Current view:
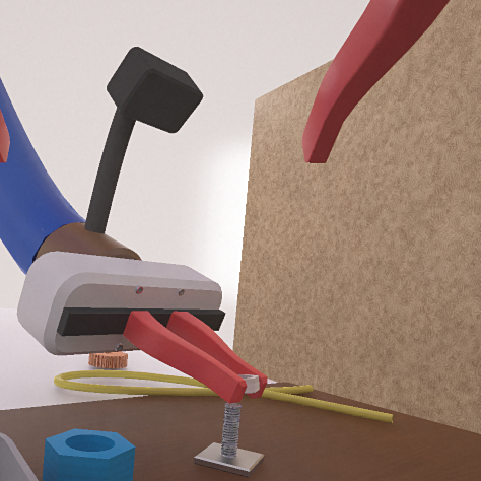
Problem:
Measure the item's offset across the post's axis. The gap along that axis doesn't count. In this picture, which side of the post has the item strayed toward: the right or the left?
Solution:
It has strayed toward the right.

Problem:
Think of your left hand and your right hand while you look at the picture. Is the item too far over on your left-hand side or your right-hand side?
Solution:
It's too far over on the right-hand side.

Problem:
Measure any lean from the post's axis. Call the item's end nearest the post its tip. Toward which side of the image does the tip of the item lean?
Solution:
Right

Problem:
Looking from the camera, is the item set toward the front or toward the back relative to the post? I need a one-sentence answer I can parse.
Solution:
It is set toward the back.

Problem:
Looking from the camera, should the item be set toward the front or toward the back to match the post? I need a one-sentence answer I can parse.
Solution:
It should be set toward the front.
